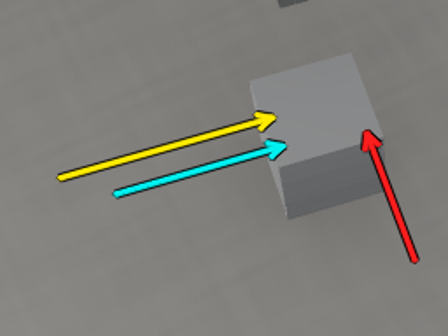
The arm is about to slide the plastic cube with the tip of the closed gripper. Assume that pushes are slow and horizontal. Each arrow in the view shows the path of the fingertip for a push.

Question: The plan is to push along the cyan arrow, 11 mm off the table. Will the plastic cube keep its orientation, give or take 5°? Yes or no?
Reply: Yes
